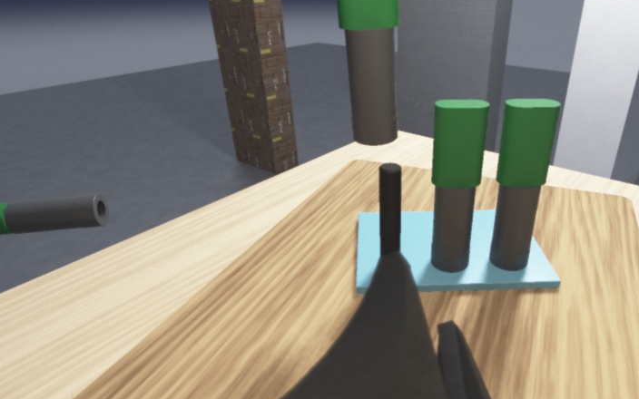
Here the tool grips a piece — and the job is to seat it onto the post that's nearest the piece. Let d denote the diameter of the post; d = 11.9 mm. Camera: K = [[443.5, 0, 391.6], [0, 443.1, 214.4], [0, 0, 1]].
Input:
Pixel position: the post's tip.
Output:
(390, 166)

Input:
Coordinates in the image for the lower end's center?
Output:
(375, 137)

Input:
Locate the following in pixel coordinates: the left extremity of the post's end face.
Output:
(380, 166)

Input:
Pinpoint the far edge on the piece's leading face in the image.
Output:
(375, 128)

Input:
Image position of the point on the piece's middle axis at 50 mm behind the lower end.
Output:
(369, 28)

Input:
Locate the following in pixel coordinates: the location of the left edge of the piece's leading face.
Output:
(353, 138)

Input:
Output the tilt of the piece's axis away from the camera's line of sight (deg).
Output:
68°

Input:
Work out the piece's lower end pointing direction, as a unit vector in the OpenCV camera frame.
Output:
[0.04, 0.85, 0.53]

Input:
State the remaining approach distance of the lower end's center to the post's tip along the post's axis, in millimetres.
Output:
15.7 mm

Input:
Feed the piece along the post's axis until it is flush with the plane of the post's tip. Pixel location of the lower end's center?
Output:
(376, 166)

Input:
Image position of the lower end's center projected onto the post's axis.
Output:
(390, 136)

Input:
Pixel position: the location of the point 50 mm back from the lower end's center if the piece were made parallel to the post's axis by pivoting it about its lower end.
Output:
(373, 27)

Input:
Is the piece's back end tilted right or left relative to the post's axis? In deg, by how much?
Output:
Left, 2°

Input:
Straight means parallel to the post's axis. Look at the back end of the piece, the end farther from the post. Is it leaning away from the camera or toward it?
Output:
Toward it

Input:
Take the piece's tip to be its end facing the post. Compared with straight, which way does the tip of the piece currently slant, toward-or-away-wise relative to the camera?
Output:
Away from the camera

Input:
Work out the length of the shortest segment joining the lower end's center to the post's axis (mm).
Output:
7.2 mm

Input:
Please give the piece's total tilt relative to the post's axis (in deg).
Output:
4°
